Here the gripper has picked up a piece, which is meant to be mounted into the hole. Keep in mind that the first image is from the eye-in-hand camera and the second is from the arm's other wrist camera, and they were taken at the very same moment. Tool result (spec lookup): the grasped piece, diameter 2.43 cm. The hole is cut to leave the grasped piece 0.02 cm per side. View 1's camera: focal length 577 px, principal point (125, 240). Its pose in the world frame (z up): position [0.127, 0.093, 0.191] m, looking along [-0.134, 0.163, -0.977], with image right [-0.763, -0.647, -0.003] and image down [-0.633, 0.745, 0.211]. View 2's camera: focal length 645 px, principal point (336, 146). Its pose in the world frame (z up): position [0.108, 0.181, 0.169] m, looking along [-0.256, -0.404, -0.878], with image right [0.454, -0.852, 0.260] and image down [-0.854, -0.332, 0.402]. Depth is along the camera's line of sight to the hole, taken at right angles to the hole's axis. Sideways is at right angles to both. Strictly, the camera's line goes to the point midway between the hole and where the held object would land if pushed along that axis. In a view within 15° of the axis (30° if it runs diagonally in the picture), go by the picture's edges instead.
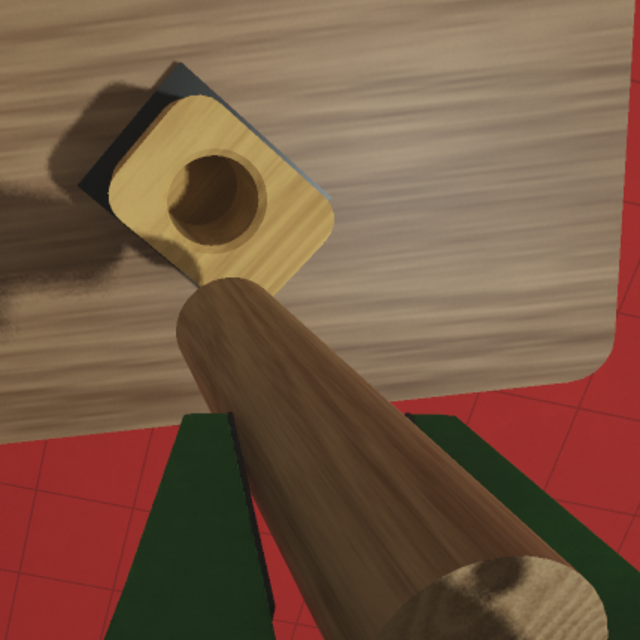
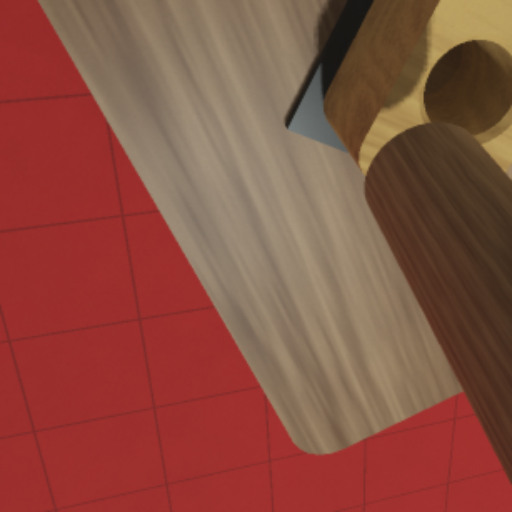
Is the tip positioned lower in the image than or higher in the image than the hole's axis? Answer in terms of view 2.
lower
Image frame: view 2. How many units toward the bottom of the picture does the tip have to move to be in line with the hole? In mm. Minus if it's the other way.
-20
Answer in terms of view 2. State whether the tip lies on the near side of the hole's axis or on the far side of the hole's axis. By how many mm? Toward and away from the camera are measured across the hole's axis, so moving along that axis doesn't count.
14 mm to the near side
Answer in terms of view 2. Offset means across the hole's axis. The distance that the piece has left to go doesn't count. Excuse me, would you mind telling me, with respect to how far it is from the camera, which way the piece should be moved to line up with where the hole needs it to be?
Farther from the camera
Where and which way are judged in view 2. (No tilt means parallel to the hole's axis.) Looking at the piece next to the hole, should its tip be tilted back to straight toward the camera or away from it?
Its tip should be tilted back away from the camera.
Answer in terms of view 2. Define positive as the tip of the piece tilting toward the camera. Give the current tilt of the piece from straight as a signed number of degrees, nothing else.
5
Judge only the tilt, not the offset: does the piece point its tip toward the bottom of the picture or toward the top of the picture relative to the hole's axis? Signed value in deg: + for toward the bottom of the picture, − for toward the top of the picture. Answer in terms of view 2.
-5
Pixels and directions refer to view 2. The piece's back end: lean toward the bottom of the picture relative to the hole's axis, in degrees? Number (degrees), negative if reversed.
5
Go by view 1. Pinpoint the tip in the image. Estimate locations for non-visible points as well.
(228, 328)
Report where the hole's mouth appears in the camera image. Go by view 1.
(213, 202)
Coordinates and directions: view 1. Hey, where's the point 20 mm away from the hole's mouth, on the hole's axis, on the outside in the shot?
(226, 214)
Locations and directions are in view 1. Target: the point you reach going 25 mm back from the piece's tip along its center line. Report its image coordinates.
(267, 379)
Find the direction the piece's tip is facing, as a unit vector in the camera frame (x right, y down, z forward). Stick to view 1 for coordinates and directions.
[-0.12, -0.23, 0.97]
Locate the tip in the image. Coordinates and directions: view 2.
(424, 177)
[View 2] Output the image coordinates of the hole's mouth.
(475, 92)
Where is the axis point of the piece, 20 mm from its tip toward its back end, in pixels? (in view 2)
(468, 242)
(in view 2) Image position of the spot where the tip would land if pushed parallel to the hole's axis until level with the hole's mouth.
(377, 122)
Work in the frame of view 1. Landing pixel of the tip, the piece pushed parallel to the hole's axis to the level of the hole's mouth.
(210, 291)
